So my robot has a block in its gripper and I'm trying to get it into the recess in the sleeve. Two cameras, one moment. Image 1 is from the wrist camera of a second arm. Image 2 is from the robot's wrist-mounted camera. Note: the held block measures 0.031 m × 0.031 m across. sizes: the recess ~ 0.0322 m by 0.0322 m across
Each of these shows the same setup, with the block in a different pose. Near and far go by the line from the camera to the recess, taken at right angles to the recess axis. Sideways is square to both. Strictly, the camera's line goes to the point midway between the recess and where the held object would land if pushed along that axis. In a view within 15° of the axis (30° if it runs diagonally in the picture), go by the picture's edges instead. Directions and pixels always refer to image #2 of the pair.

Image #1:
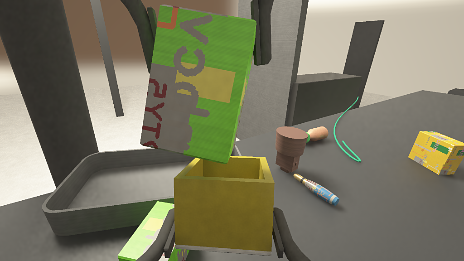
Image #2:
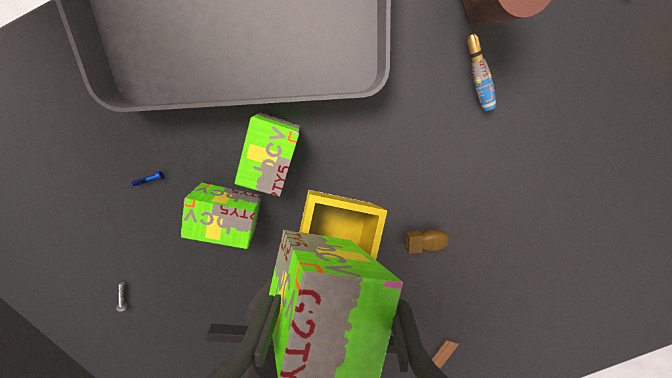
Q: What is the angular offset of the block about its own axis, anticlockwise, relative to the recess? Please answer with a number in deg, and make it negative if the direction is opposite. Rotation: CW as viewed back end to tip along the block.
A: -0.6

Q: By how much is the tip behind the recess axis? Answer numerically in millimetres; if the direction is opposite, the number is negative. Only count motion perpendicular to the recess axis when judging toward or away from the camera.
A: 4

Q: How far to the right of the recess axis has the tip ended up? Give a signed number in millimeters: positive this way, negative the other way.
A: -17

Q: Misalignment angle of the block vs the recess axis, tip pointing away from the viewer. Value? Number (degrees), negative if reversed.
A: -4.8

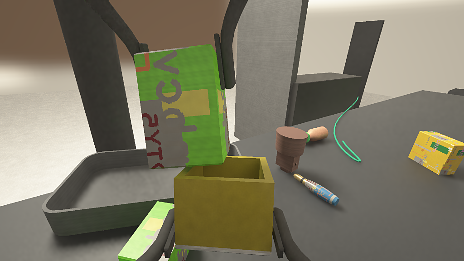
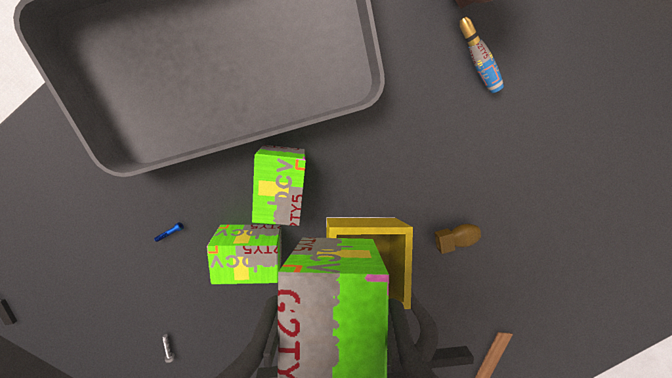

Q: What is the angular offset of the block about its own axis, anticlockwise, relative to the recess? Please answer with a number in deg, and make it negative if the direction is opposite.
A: 0.0

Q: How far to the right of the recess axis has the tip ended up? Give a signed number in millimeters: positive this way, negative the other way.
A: -15

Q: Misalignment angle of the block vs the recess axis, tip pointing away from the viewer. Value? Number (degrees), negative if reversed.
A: 3.0

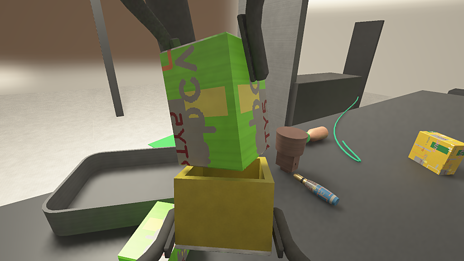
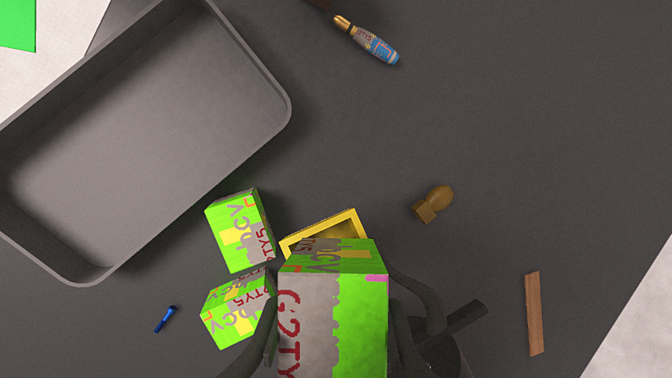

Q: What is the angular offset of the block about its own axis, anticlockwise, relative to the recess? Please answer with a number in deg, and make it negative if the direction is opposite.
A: -24.6

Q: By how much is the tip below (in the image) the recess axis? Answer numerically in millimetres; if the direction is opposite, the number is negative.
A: 3

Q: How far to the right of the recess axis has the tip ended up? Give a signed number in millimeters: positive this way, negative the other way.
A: 1

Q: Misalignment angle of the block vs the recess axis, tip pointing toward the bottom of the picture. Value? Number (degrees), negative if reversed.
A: -6.9

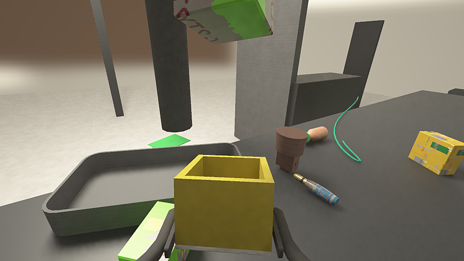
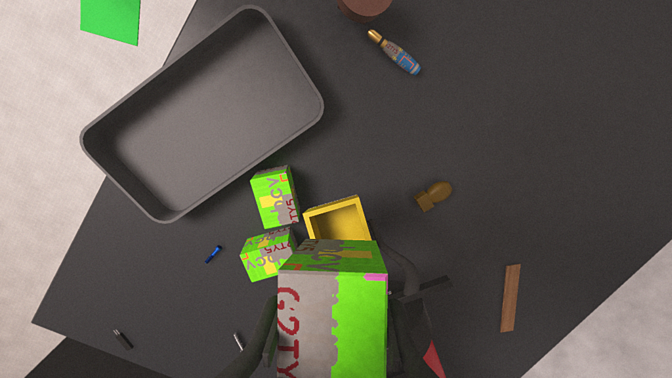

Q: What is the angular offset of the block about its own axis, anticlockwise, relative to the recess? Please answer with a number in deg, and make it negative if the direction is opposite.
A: -17.4

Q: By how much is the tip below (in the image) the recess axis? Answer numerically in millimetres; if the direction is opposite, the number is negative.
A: 6

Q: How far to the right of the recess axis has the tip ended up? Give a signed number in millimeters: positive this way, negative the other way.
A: 2

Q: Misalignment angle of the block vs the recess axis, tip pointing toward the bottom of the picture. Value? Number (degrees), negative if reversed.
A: 1.3

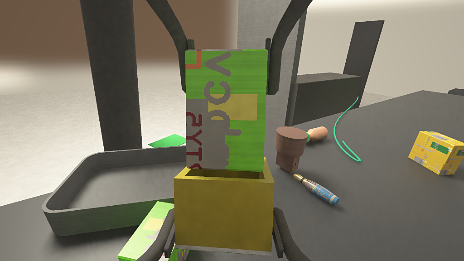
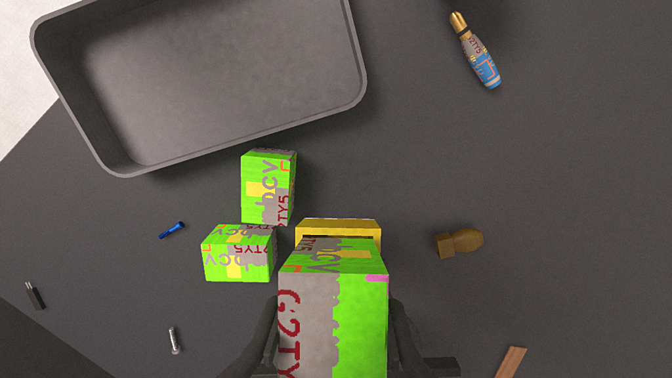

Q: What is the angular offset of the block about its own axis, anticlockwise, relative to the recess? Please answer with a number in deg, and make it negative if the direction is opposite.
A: 0.0

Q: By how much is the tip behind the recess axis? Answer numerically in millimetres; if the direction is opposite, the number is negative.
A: 0

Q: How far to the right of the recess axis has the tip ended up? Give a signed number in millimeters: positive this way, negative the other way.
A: 0

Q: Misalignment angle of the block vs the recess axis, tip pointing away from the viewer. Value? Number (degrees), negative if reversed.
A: 0.0

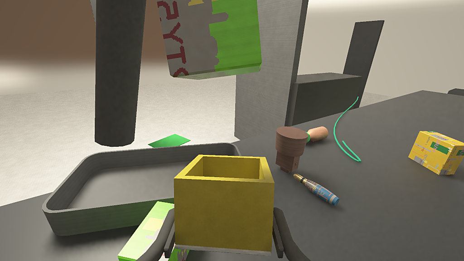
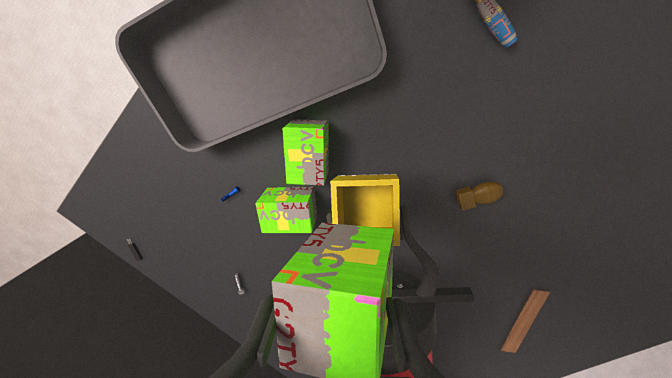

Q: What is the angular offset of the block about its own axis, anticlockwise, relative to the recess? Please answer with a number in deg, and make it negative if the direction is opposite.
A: -2.8

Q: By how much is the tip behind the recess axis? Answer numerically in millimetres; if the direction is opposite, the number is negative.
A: 10

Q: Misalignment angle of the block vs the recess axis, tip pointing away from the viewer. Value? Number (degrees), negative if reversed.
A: -7.7
